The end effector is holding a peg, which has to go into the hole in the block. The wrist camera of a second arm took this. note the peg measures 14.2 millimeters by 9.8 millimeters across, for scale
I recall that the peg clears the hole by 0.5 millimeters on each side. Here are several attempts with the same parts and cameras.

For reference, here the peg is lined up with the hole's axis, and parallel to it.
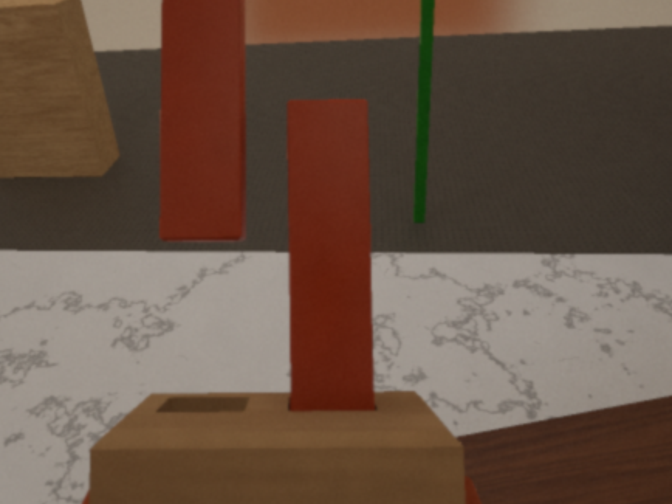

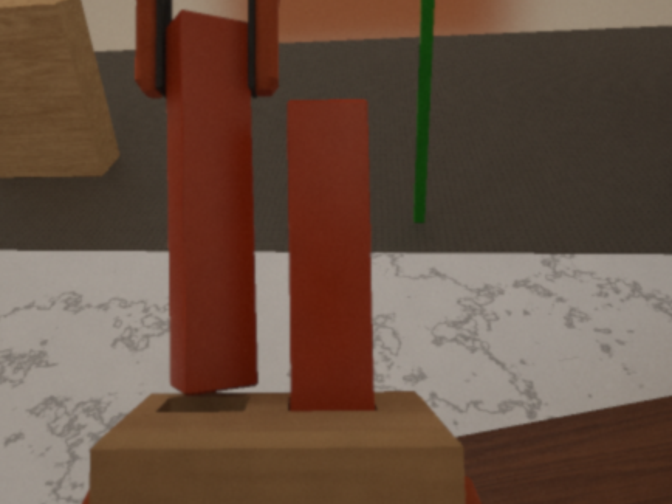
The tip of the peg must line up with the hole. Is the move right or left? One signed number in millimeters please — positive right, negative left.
-2
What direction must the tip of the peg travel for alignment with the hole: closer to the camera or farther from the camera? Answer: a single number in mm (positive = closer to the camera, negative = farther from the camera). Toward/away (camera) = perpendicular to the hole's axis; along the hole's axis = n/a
6
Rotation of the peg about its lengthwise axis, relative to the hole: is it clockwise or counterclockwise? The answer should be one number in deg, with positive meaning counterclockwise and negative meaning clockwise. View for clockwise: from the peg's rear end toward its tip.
30
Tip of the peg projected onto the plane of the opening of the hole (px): [214, 395]

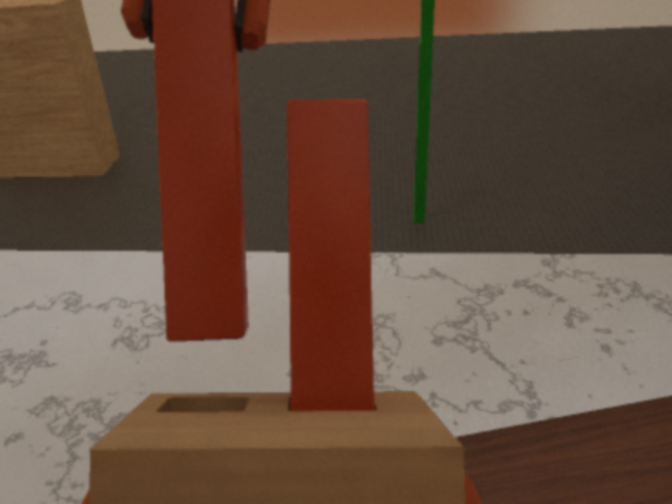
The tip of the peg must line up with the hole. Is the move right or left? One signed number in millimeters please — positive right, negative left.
-1
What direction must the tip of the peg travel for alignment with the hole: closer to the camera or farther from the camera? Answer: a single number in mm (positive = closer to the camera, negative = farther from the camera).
5
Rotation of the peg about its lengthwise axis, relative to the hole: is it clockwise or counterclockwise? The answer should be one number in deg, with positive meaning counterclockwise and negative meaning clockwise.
1
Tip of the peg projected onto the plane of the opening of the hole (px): [209, 397]

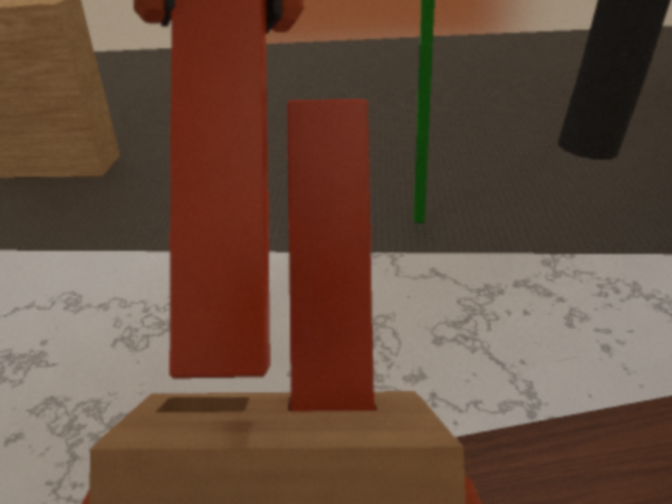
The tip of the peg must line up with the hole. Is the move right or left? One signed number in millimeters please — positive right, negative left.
-3
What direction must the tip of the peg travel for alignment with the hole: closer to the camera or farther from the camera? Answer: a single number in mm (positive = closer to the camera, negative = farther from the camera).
-16
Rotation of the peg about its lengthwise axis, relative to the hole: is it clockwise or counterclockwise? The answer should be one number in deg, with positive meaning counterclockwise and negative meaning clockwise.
0
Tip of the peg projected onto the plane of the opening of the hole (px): [222, 429]

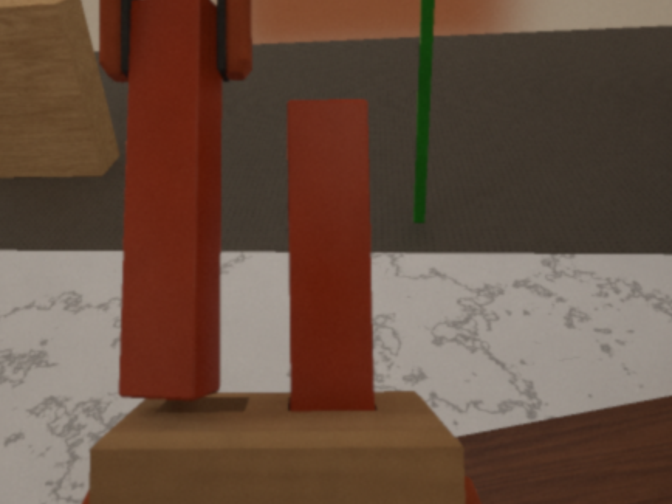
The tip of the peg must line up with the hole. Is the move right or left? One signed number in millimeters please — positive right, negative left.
6
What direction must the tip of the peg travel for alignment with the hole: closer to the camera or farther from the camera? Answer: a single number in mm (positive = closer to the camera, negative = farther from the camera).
-4
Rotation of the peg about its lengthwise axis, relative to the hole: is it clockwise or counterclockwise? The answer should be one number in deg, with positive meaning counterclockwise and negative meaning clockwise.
-18
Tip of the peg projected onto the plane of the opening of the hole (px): [170, 411]

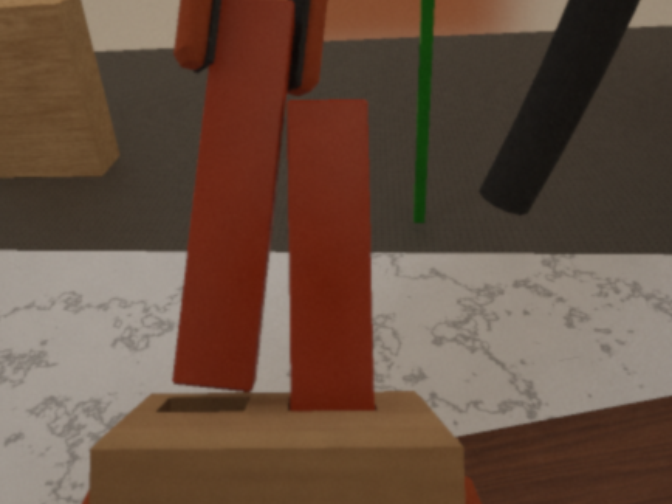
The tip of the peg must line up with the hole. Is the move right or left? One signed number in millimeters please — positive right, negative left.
-2
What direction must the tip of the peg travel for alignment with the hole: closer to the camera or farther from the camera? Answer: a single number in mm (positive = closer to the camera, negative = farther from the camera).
2
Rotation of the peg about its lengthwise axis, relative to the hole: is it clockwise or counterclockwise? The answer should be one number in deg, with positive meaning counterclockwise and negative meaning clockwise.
0
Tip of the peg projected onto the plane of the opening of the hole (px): [215, 400]

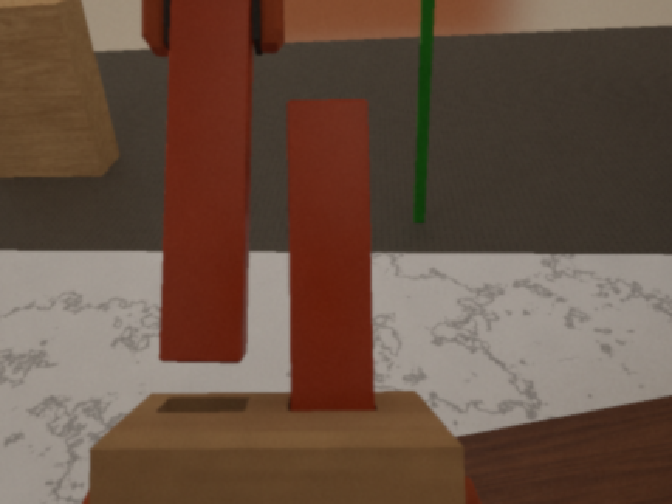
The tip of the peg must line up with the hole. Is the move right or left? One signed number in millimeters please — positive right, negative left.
0
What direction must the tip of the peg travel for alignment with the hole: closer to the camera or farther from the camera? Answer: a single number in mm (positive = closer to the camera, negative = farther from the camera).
0
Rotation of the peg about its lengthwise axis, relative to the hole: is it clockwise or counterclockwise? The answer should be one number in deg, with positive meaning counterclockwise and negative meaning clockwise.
0
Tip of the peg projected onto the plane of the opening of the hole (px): [204, 404]

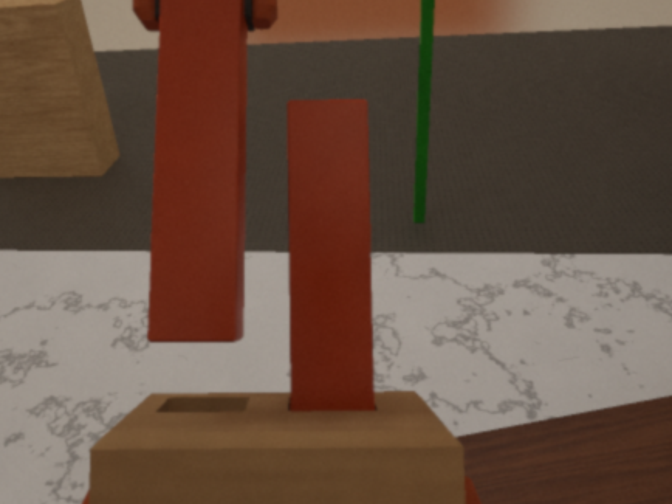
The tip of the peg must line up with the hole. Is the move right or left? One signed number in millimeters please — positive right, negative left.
1
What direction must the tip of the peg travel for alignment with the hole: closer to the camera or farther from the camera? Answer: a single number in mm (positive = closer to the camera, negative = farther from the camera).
-7
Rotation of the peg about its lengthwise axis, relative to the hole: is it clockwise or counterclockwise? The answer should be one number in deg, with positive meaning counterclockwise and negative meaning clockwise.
-2
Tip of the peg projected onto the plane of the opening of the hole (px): [197, 415]
